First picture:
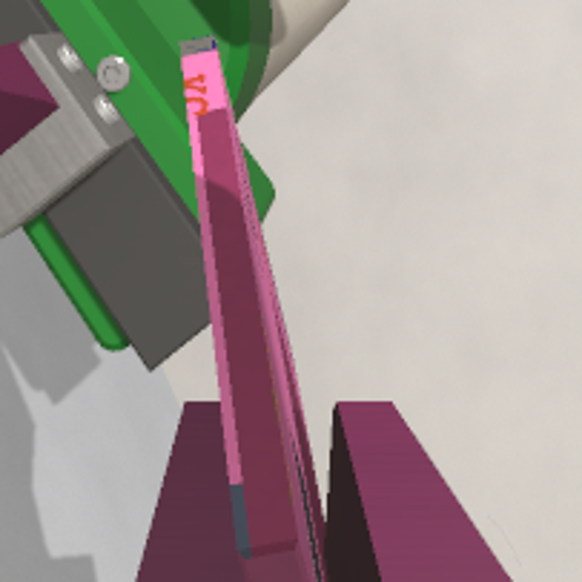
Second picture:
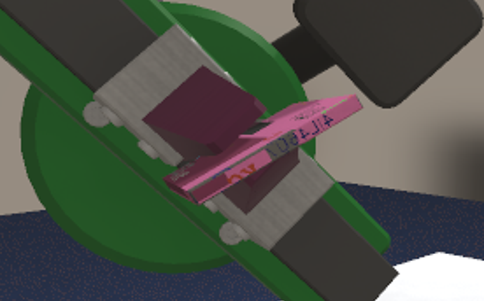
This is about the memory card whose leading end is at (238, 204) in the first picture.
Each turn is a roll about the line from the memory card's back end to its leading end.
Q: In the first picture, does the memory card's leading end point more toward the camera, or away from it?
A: Away
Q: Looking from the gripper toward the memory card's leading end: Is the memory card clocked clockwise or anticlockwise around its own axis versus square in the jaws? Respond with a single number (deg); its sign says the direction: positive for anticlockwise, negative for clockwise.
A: 14
